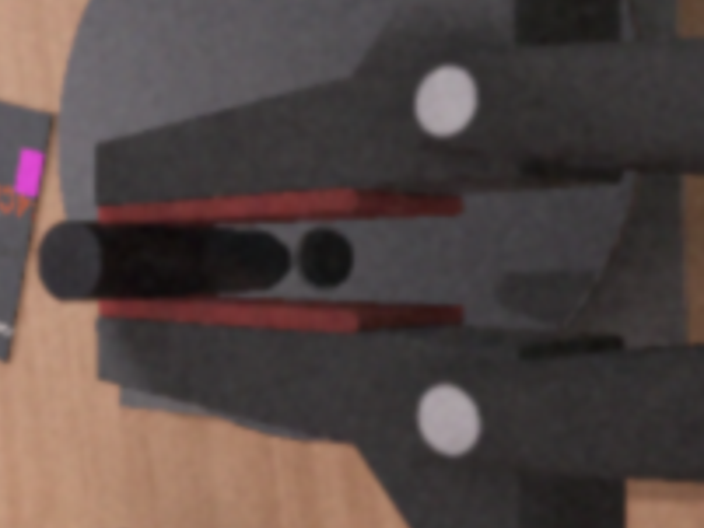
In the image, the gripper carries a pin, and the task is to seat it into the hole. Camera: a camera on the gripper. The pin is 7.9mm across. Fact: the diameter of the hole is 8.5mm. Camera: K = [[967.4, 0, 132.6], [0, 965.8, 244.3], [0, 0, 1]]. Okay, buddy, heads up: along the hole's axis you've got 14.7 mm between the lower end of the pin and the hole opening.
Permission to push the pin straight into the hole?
Yes. It's lined up and straight, so slide it straight in.
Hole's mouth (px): (324, 259)
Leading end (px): (275, 260)
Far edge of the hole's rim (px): (297, 261)
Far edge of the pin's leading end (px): (258, 261)
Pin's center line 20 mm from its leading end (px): (192, 261)
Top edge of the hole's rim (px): (322, 229)
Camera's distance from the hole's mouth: 14.0 cm
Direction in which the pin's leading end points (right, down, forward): [0.59, 0.01, 0.81]
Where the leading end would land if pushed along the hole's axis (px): (324, 257)
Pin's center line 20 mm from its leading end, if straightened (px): (192, 266)
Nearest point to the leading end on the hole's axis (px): (276, 262)
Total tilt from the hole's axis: 2°
